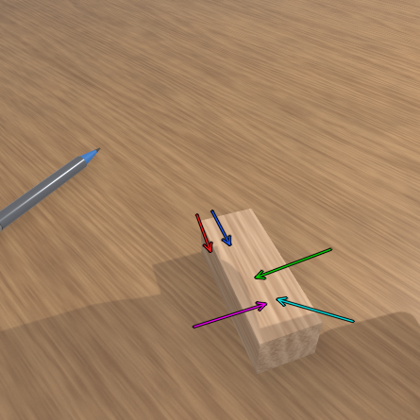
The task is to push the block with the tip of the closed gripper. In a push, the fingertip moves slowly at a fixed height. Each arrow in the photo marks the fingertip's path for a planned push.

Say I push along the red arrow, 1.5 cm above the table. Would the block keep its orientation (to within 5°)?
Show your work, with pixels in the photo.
The push goes from (197, 214) to (210, 251).
In the photo, it goes mostly down.
The center of mass is at (253, 282).
The push's line passes left of the center of mass.
Pushing down, left of the center of mass, turns it counterclockwise.
Answer: No.
